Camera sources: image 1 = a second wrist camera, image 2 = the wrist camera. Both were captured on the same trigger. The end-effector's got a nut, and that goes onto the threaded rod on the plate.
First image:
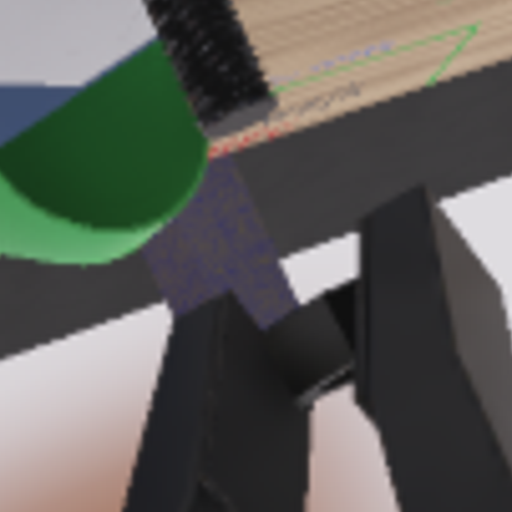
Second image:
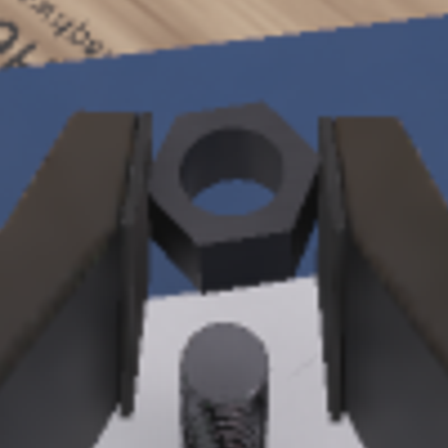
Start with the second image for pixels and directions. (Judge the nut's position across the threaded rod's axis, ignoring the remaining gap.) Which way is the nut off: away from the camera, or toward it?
away
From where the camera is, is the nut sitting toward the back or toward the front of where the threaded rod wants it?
back
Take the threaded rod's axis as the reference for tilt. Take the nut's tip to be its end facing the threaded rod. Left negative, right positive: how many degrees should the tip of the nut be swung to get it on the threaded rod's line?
-3°
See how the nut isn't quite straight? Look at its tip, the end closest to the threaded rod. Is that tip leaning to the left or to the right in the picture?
Right
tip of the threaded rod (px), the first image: (241, 120)
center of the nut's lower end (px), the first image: (323, 303)
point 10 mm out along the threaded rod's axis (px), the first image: (301, 250)
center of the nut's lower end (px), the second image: (235, 223)
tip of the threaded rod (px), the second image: (224, 361)
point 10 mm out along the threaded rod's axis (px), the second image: (225, 274)
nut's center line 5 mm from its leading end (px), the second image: (232, 172)
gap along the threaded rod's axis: 13.7 mm
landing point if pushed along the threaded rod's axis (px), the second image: (233, 344)
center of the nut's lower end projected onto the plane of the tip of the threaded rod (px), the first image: (241, 125)
